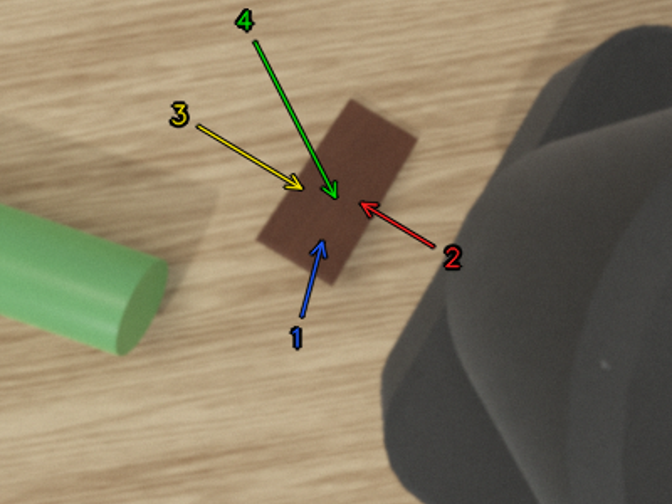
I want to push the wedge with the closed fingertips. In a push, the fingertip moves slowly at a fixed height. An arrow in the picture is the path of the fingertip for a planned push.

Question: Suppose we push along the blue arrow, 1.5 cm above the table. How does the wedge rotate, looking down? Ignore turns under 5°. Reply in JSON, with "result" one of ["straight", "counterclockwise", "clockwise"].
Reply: {"result": "straight"}
